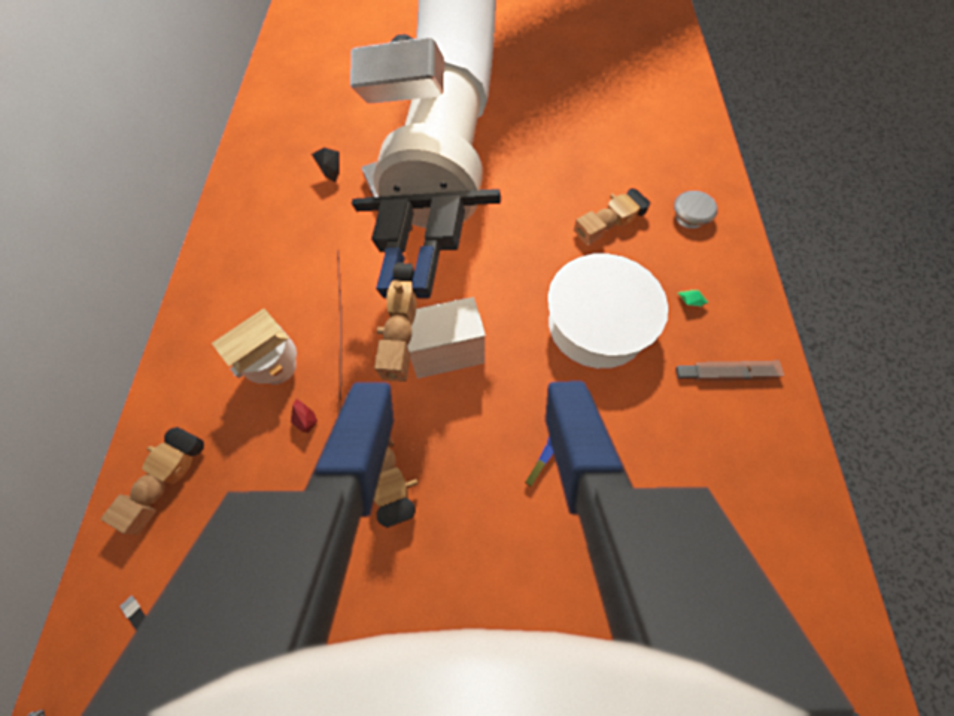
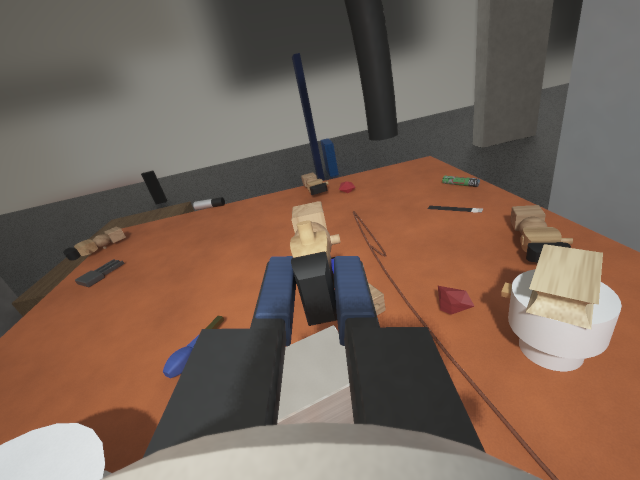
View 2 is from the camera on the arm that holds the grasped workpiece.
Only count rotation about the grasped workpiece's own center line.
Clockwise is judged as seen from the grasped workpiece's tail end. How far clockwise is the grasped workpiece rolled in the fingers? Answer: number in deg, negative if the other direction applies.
-11.7

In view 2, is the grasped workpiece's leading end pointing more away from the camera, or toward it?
away
